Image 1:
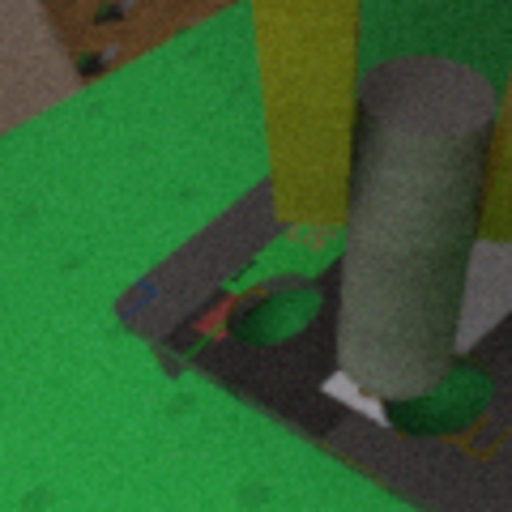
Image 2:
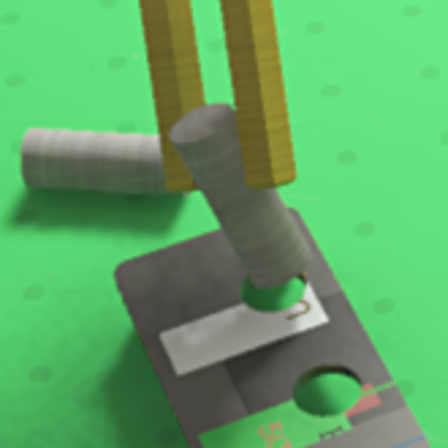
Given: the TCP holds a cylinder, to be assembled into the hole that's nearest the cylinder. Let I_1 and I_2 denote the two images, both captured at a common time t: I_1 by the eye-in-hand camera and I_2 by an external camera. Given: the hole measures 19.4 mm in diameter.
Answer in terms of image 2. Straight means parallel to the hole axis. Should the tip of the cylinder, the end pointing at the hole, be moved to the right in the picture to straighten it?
No
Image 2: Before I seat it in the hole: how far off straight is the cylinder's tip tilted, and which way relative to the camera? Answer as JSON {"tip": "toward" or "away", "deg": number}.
{"tip": "toward", "deg": 14.4}
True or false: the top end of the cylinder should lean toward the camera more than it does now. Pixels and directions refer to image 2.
True
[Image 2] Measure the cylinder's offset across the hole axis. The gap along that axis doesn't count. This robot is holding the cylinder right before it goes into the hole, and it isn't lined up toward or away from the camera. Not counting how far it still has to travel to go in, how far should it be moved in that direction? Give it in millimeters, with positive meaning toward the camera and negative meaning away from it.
-2.6 mm
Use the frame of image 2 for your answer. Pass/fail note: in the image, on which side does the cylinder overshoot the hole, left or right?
Right
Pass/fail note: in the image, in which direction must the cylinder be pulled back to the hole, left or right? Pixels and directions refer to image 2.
Left
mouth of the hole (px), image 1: (437, 393)
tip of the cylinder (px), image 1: (394, 354)
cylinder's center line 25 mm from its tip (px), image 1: (409, 239)
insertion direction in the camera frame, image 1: [0.28, 0.74, 0.61]
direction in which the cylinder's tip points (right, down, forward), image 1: [-0.08, 0.73, 0.67]
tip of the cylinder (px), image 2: (281, 267)
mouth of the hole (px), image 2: (273, 288)
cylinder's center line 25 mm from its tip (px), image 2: (243, 198)
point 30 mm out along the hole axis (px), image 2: (258, 213)
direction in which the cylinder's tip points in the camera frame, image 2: [0.34, 0.77, 0.55]
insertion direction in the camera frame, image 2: [0.02, 0.70, 0.71]
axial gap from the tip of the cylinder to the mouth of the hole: 10.2 mm
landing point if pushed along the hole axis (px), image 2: (286, 292)
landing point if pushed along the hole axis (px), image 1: (411, 397)
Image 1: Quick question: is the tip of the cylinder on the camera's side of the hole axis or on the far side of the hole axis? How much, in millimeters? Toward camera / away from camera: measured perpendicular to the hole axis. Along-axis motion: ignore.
1.3 mm to the far side
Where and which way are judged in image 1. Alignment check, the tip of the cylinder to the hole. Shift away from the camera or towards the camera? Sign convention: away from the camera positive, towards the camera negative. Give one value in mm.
-1.3
